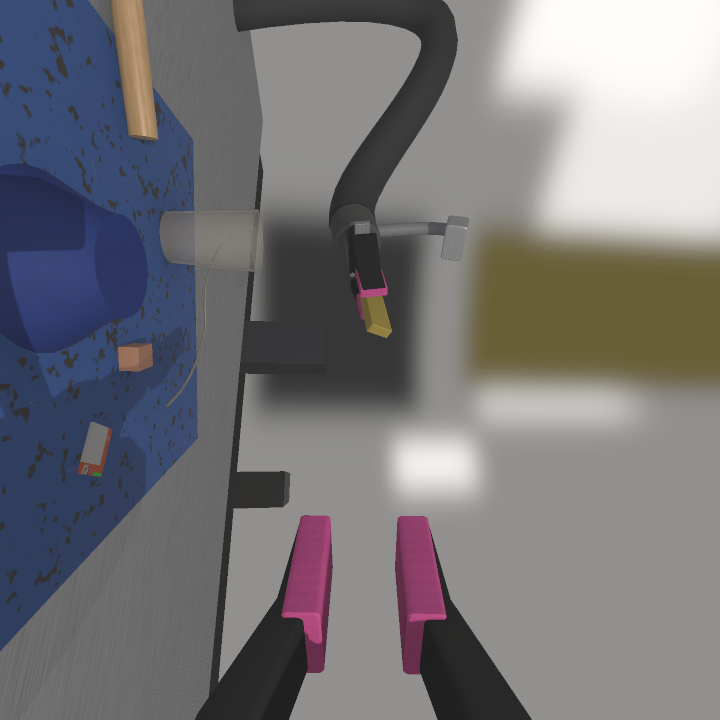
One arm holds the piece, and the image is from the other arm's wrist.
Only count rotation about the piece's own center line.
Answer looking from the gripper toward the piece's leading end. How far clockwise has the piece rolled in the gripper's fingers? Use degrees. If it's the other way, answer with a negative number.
-31
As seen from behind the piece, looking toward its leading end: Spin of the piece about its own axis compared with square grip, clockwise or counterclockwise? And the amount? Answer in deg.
Counterclockwise, 31 degrees
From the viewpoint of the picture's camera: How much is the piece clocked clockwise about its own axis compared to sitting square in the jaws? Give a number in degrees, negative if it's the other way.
31
